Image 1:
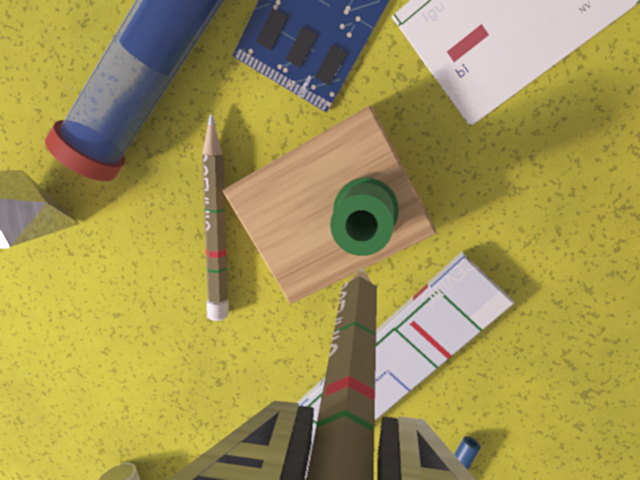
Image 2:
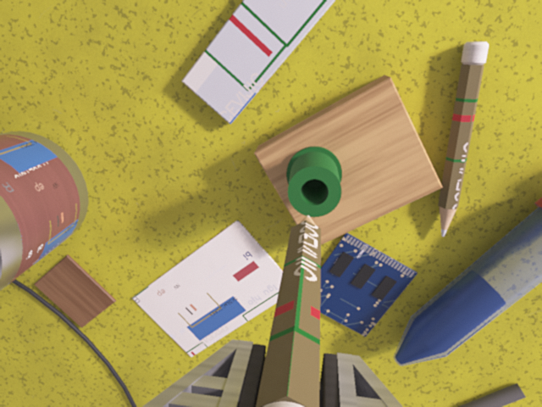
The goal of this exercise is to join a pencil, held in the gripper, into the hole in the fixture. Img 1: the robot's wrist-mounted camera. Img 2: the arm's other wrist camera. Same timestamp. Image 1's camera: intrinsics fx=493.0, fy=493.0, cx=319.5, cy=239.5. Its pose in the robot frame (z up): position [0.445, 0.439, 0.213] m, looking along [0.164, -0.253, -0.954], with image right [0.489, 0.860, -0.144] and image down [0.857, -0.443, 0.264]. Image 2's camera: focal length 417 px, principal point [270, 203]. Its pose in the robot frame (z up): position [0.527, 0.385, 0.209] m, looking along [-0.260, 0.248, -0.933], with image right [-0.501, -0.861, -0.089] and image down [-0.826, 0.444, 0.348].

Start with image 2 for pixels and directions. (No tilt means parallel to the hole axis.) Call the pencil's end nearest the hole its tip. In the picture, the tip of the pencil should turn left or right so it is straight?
left
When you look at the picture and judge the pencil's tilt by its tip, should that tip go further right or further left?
The tip should go further left.
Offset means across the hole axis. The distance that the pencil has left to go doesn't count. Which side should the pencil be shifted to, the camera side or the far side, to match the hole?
The far side, 4.0 mm.
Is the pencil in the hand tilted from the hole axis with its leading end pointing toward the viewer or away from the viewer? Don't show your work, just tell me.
Away
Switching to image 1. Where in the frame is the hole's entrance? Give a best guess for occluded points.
[361, 225]
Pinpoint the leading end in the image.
[362, 270]
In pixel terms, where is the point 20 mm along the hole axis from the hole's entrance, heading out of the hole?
[357, 241]
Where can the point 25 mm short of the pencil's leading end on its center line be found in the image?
[358, 309]
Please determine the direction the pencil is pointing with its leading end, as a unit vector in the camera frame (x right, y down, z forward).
[0.12, -0.31, 0.94]
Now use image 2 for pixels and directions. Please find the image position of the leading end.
[307, 216]
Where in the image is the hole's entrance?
[314, 192]
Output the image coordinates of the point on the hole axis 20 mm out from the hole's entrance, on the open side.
[314, 209]
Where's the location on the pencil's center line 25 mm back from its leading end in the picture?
[304, 247]
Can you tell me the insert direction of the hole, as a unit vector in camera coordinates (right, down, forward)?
[0.09, -0.35, 0.93]
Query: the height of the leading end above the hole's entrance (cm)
3.67
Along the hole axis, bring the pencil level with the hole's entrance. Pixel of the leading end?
[308, 183]
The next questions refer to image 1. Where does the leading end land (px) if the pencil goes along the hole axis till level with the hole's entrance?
[368, 236]
